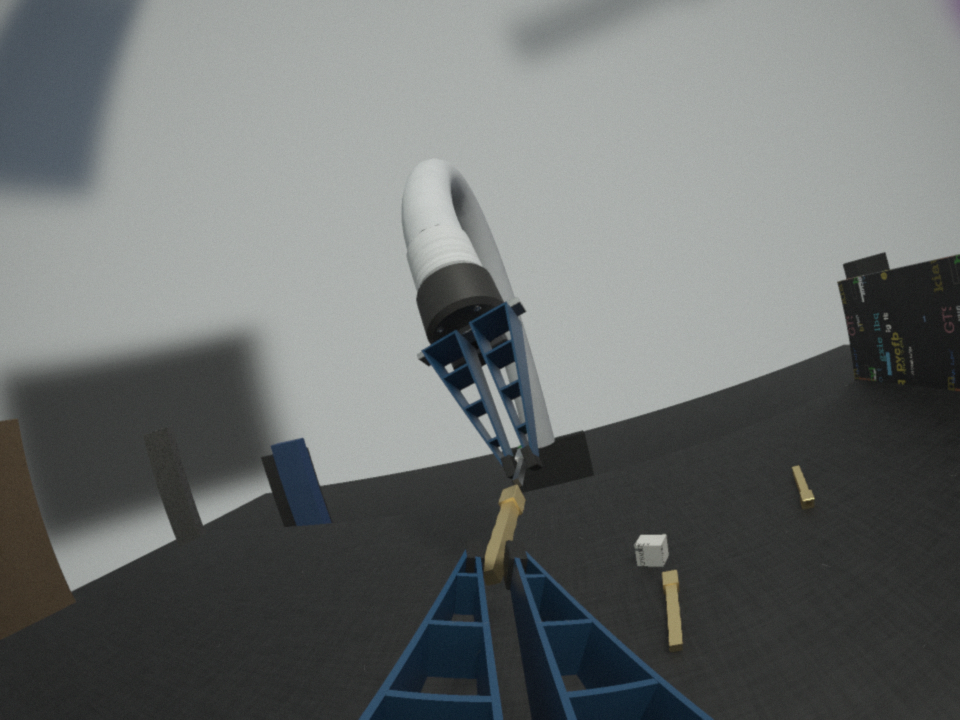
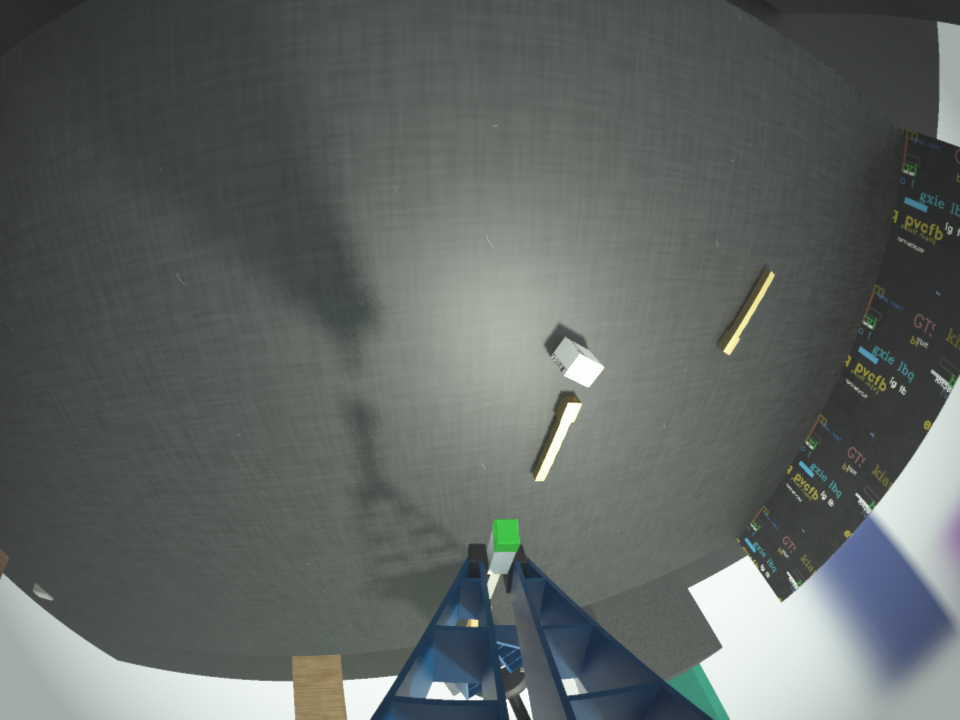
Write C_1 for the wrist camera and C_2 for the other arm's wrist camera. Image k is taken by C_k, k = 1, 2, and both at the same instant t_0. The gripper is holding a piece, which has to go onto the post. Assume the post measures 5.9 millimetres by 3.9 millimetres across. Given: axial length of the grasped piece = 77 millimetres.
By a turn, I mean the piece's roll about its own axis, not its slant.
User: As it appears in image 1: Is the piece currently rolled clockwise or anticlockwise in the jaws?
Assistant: anticlockwise

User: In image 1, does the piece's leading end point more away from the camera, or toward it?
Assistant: away
